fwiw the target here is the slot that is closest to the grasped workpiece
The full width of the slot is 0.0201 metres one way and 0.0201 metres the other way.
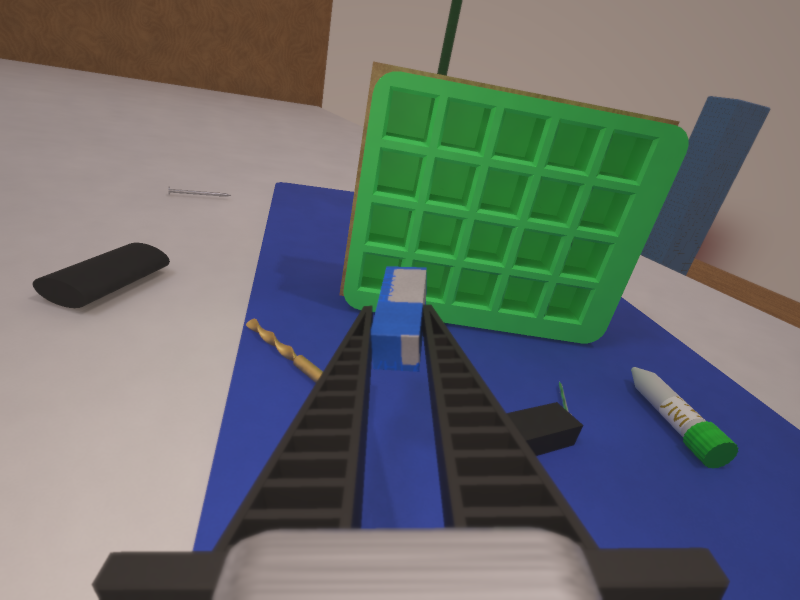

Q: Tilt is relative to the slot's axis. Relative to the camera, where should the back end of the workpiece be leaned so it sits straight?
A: Toward the camera

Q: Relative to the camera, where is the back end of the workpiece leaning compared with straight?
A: Away from the camera

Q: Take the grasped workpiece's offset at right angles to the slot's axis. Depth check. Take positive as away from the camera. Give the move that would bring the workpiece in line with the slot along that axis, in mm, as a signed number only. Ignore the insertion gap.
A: -2.4

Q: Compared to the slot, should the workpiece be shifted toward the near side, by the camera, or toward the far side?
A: Toward the near side, 2.4 mm.

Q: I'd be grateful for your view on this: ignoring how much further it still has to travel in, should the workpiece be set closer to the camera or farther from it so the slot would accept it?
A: closer

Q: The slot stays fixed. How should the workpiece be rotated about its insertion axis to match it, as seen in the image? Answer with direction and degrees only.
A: clockwise 12 degrees

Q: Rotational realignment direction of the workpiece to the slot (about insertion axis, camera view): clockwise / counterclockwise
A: clockwise

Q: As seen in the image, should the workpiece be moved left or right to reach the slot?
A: Left

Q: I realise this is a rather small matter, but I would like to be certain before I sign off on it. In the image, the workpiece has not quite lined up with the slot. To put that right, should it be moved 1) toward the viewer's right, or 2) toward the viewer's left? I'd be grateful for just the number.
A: 2

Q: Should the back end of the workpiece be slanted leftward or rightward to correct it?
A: It should be slanted rightward.

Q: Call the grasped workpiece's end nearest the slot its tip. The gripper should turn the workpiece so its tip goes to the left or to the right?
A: So the tip goes to the left.

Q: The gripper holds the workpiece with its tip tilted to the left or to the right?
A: The tip is tilted to the right.
